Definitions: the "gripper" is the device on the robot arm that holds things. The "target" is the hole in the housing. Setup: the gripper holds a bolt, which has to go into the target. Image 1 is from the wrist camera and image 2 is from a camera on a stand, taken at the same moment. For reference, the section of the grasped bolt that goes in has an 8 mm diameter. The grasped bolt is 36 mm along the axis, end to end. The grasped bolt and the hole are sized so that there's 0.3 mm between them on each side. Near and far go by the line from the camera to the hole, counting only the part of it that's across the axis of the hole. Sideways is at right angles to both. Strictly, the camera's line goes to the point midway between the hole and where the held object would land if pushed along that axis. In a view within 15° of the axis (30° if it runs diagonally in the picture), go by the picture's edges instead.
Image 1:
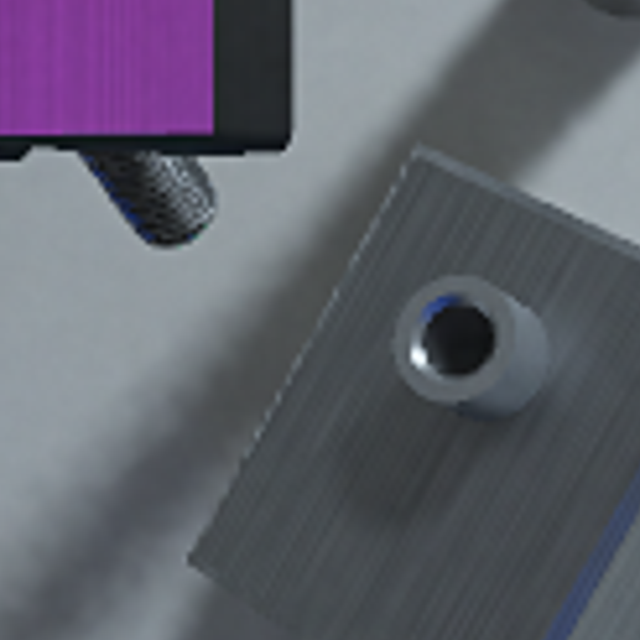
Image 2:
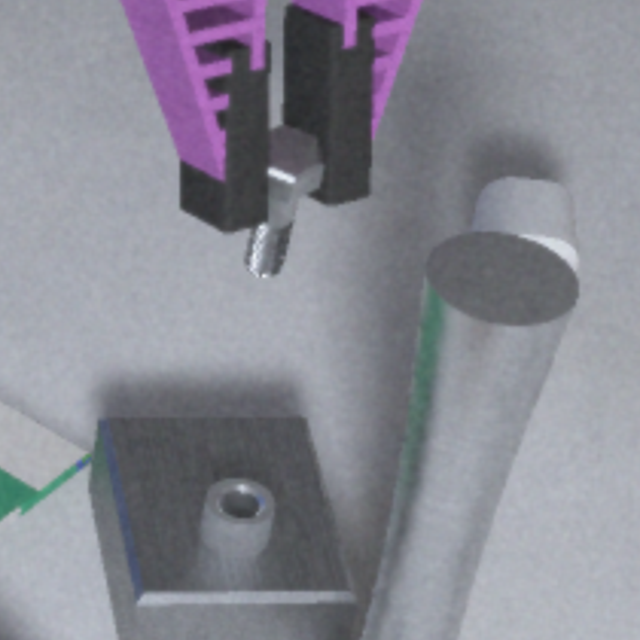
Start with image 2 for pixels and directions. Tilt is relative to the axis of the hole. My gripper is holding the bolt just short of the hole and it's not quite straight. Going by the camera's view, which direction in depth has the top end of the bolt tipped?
Toward the camera
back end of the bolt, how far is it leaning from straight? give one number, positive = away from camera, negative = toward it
-16°
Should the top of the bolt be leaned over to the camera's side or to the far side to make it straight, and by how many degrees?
To the far side, 16 degrees.
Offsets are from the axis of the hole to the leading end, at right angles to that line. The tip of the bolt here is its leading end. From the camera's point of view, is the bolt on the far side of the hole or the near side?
The far side
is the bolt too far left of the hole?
yes
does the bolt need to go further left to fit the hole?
no
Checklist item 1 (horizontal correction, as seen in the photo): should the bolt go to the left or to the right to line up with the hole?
Right
